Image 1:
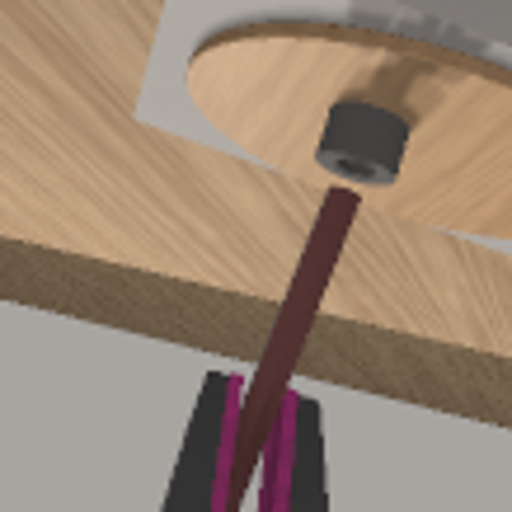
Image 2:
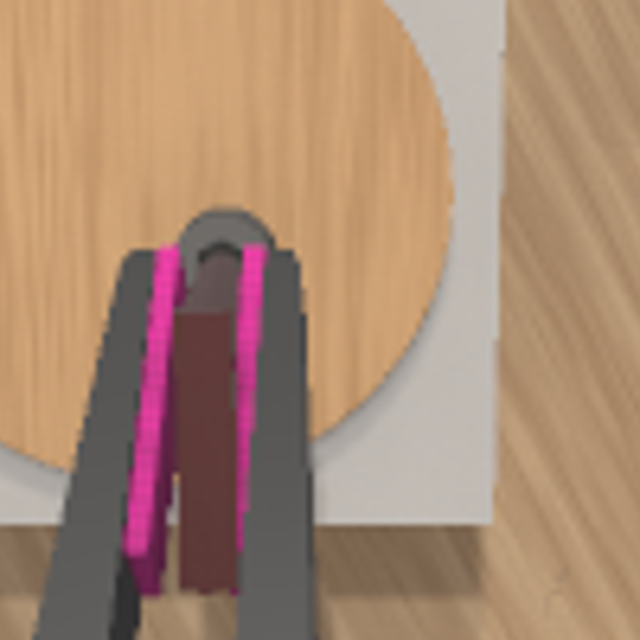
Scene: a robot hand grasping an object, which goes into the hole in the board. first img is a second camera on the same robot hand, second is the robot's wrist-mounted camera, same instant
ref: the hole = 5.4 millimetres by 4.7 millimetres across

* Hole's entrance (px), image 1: (355,169)
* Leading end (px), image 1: (345,191)
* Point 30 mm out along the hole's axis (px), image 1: (280,412)
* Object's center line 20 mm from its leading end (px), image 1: (282,349)
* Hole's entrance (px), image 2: (221,268)
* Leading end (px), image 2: (222,275)
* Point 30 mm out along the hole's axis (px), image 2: (188,340)
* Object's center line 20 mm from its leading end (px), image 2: (216,298)
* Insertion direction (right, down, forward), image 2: [-0.04, -0.18, 0.98]
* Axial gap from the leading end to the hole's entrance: 3 mm
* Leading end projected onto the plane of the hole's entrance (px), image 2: (224,269)
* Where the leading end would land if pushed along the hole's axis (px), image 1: (352,168)

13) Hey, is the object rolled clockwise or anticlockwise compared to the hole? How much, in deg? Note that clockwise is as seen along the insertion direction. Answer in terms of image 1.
Can't tell exactly from this view: somewhere between 13° clockwise and 18° anticlockwise. I'd look again from closer, or from another side.

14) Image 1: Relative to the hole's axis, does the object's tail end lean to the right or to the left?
Left

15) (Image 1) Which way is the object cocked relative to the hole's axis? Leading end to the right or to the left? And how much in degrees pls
4° right

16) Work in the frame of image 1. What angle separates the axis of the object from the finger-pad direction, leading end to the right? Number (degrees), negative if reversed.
+6

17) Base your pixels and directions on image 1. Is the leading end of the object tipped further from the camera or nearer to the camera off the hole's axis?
Nearer
